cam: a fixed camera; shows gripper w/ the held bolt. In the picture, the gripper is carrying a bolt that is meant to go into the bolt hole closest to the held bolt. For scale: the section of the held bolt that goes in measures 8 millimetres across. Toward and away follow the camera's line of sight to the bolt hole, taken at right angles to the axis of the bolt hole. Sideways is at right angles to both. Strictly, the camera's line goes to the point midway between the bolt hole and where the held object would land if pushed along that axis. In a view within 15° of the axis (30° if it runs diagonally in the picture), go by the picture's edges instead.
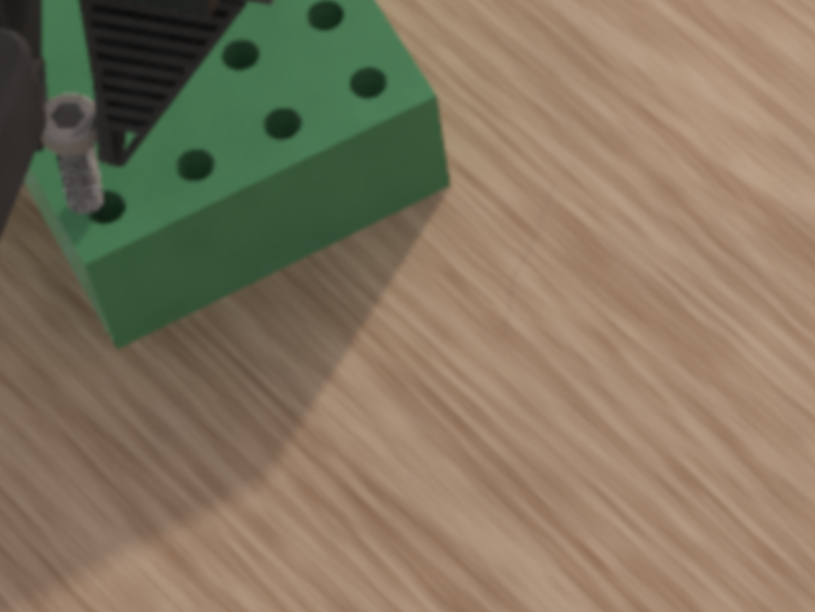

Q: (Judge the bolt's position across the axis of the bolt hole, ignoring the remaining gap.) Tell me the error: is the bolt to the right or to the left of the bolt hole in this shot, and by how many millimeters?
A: To the left, 4 millimeters

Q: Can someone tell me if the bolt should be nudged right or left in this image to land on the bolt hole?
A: It should be nudged right.

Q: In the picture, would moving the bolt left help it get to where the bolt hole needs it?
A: No

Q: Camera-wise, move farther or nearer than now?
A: Nearer

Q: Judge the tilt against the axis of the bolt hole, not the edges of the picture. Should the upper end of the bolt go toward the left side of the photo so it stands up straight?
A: Yes

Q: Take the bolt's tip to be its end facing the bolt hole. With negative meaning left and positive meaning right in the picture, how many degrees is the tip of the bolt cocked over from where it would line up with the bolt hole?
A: -4.9°

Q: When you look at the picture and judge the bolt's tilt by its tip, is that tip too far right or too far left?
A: The tip is too far left.
